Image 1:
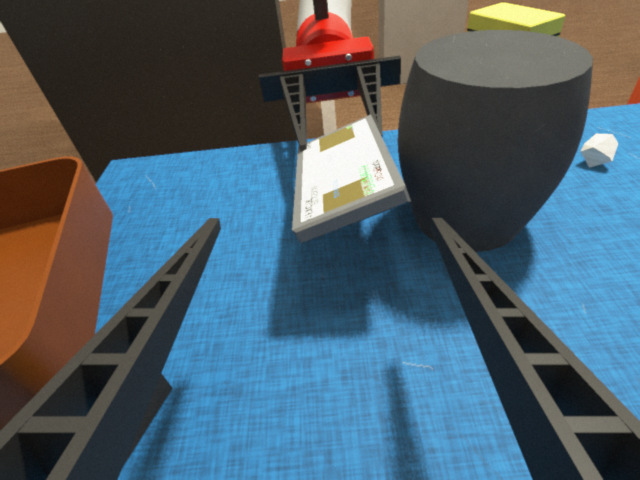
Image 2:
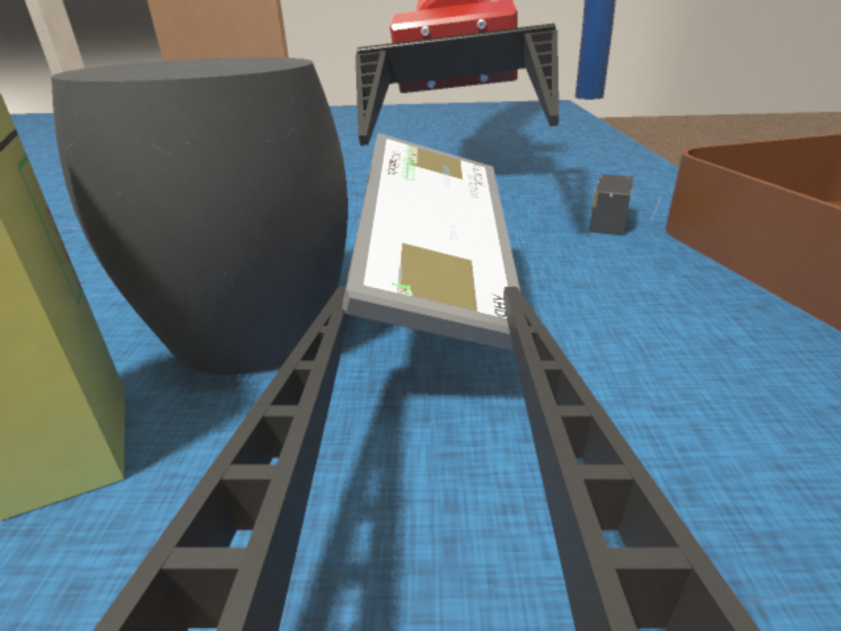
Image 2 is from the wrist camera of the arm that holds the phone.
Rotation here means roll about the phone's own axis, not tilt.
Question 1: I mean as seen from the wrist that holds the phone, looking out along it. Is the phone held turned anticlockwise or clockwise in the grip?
clockwise
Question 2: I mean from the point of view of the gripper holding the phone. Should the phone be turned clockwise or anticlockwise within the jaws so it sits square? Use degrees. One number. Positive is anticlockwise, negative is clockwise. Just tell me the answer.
17
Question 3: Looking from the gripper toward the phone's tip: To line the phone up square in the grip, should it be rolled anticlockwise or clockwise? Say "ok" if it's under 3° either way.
anticlockwise
